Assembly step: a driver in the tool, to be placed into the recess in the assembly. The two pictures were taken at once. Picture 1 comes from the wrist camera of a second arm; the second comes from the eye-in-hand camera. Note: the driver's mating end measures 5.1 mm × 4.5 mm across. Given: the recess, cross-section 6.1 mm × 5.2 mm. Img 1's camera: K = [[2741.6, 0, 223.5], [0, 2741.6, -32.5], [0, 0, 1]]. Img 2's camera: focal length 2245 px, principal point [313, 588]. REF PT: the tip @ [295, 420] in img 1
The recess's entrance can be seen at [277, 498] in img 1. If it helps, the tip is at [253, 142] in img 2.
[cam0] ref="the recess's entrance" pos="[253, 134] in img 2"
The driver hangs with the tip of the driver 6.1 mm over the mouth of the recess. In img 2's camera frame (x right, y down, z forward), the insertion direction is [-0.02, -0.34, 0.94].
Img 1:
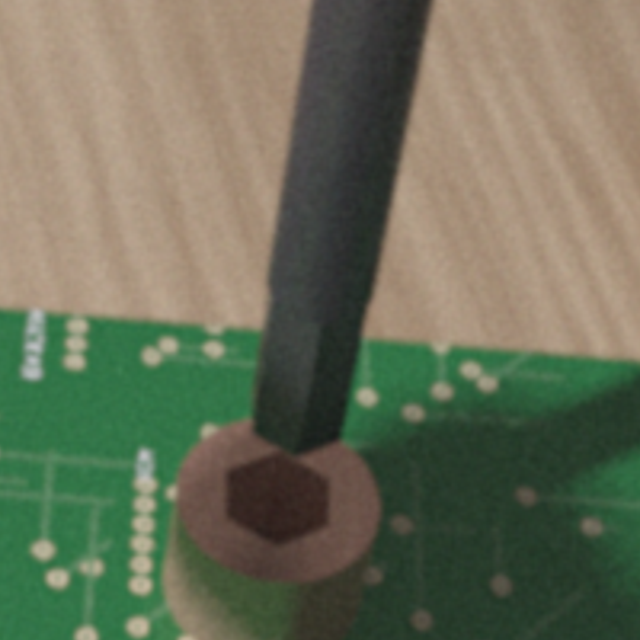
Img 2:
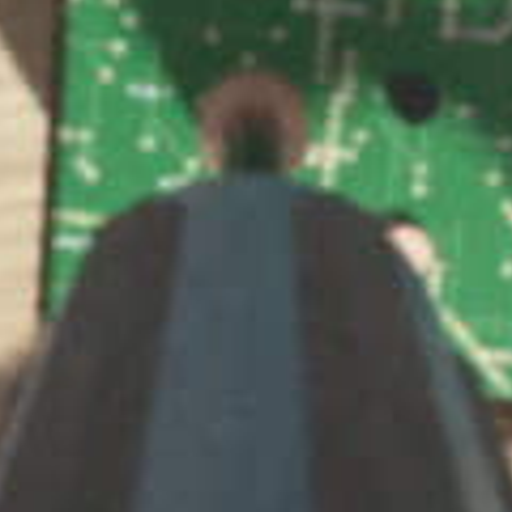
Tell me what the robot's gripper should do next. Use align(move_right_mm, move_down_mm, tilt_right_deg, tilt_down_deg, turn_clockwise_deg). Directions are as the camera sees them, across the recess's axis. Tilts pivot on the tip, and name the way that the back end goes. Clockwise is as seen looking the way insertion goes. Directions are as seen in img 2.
align(0.0, 0.2, 0, 0, 0)
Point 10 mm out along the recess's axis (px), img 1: [301, 368]
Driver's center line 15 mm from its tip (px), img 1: [334, 208]
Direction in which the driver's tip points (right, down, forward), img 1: [-0.10, 0.75, 0.65]
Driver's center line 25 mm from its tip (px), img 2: [251, 191]
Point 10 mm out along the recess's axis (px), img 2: [252, 151]
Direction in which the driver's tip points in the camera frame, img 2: [-0.02, -0.34, 0.94]
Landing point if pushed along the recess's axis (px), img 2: [253, 132]
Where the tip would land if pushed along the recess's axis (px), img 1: [281, 498]
